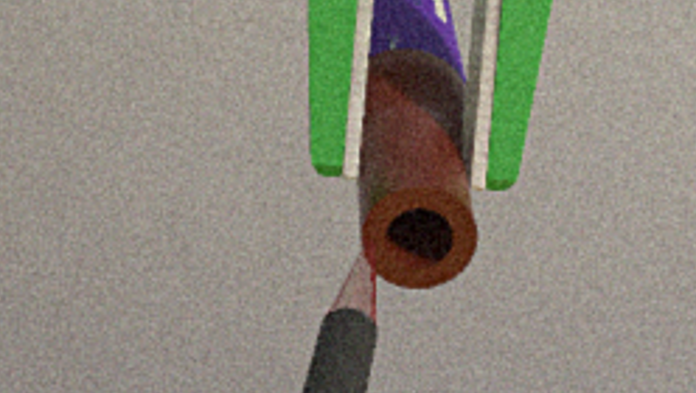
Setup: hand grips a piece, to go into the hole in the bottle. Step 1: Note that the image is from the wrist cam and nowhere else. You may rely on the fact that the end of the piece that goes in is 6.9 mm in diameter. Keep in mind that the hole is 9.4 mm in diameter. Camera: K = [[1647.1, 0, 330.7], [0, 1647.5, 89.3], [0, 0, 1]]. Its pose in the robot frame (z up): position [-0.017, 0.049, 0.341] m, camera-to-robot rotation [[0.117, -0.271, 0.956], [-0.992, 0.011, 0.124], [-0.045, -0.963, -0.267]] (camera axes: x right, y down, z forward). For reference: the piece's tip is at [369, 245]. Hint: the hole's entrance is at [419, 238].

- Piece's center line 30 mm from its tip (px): [344, 349]
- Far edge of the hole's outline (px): [421, 268]
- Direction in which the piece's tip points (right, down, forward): [0.12, -0.32, 0.94]
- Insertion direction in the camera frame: [-0.01, -0.41, 0.91]
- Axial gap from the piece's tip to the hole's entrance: 1 mm
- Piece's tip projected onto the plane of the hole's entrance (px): [369, 241]

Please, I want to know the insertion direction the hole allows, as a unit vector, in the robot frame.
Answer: [0.98, 0.12, 0.15]

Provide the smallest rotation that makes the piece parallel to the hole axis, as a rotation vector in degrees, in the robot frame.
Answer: [0, -6, 7]

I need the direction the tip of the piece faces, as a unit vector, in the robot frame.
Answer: [1.00, -0.01, 0.05]

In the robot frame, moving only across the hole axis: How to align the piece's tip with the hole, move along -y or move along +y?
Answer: -y

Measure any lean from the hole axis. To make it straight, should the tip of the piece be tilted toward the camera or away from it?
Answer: The tip should be tilted 6° toward the camera.

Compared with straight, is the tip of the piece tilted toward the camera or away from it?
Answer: The tip is tilted 6° away from the camera.
